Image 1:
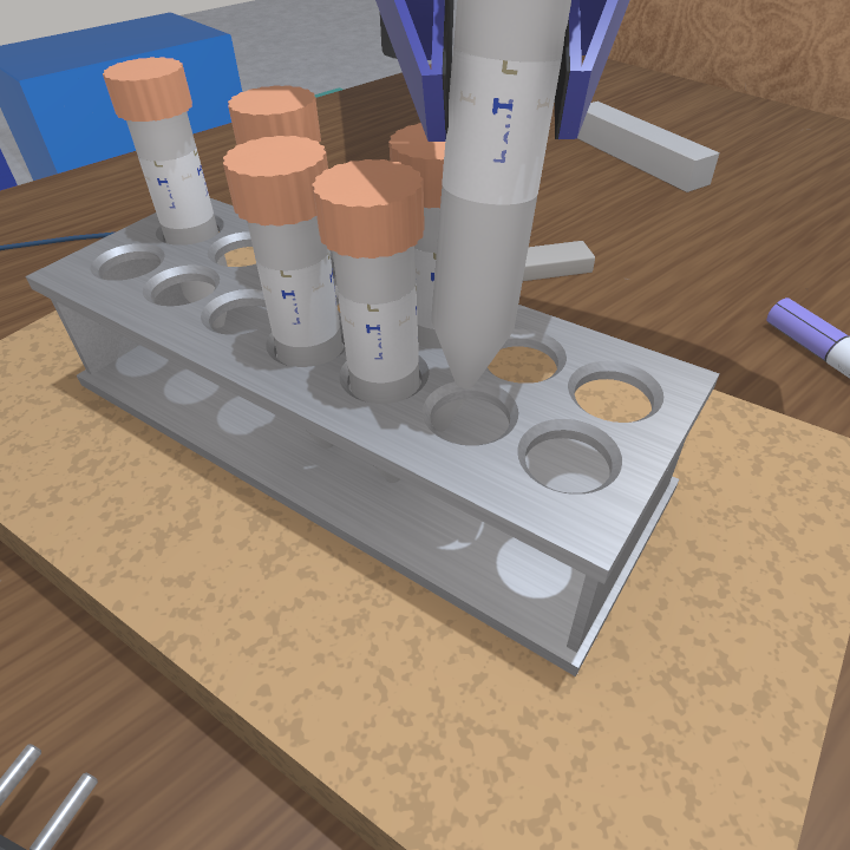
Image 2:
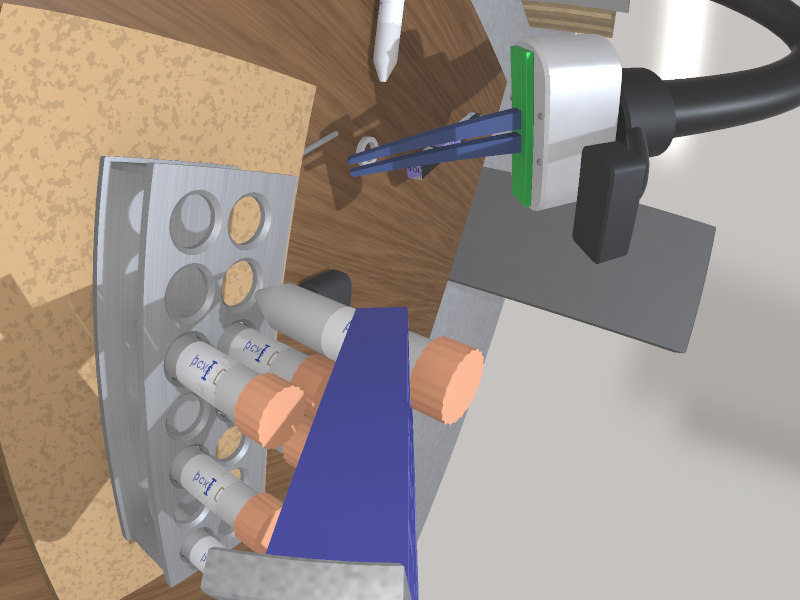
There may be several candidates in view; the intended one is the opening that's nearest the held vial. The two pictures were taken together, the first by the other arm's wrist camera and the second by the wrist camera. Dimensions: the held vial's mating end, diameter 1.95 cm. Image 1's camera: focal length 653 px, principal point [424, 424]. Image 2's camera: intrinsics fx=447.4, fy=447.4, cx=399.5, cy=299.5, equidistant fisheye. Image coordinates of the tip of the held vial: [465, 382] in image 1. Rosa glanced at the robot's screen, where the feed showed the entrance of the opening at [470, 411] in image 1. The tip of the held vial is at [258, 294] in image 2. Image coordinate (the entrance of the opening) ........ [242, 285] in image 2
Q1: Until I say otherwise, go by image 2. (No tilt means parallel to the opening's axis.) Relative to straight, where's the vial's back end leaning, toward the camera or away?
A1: It's leaning toward the camera.
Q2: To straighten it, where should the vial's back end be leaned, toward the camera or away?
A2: It should be leaned away from the camera.
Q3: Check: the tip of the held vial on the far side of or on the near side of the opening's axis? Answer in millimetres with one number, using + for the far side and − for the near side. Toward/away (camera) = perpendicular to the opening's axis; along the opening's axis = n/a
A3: 1.3
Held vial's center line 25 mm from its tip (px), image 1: [476, 292]
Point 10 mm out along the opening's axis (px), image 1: [471, 381]
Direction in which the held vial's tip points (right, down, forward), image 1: [-0.07, 0.78, 0.63]
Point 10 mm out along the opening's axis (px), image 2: [258, 292]
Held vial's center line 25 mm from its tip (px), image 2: [297, 312]
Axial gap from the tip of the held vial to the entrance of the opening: 9.7 mm
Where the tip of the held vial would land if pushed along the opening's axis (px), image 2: [244, 288]
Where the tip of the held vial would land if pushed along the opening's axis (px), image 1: [464, 411]
